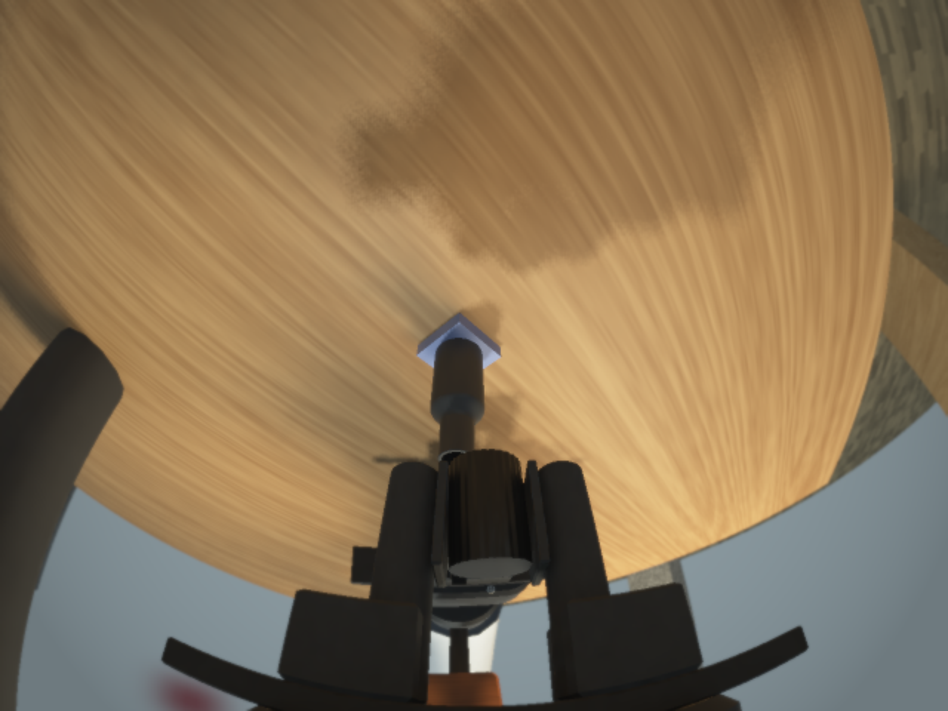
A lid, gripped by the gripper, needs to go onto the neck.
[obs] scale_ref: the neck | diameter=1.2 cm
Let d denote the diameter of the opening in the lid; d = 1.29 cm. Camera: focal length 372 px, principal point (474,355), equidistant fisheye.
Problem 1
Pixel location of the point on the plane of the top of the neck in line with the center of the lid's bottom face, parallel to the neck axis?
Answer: (482,418)
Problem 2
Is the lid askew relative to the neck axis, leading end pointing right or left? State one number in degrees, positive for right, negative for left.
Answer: -1
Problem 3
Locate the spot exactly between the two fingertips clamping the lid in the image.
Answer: (487,477)
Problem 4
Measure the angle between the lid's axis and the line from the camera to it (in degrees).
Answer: 60°
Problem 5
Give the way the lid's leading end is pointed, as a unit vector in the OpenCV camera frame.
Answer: [-0.04, -0.67, 0.74]
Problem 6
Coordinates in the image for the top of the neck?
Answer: (456,460)
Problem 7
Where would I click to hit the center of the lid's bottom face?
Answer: (484,468)
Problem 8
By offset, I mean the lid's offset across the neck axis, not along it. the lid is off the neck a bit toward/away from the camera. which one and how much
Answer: toward, 21.6 mm
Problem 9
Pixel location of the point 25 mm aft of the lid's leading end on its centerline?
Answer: (490,563)
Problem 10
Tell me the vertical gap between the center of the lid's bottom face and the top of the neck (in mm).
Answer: 16.2 mm
